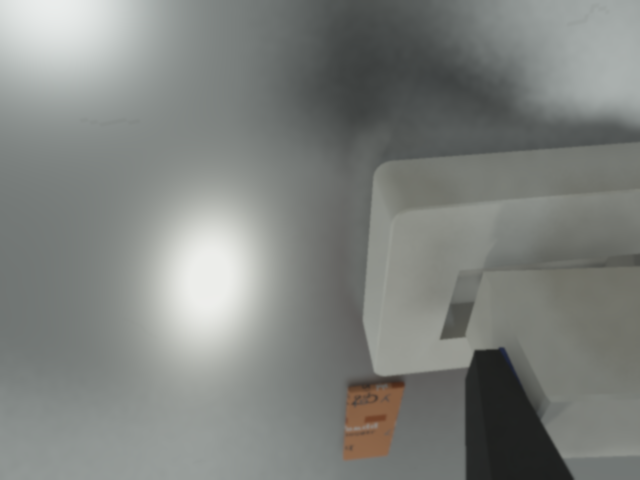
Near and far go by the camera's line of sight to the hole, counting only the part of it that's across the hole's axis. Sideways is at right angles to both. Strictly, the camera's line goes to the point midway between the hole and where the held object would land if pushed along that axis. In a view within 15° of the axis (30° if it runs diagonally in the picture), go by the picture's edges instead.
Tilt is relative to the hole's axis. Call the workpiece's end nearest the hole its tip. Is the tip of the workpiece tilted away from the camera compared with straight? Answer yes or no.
yes
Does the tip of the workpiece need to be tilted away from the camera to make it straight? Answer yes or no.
no
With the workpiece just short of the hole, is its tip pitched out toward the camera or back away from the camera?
Back away from the camera
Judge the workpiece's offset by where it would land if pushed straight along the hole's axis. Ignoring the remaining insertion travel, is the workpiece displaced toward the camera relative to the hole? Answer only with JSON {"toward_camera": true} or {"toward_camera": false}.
{"toward_camera": true}
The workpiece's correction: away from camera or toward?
Away from the camera.
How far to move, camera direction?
2.4 mm away from the camera.
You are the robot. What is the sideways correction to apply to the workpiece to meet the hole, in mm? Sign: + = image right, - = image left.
-3.7 mm
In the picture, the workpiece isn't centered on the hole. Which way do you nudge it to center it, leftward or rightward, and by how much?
Leftward, 3.7 mm
